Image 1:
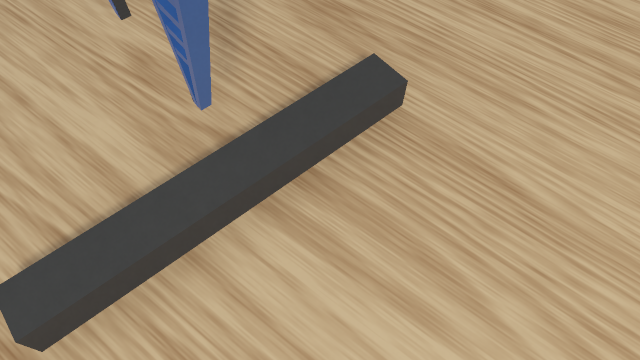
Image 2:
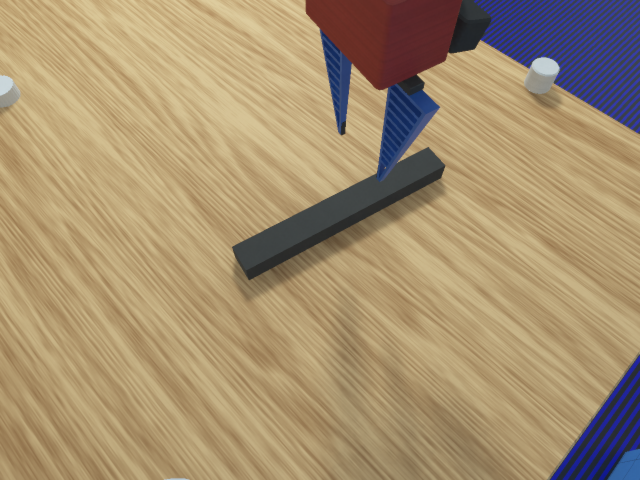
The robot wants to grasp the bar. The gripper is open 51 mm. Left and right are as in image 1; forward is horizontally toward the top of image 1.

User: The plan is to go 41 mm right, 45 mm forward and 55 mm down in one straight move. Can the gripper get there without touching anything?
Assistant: Yes.
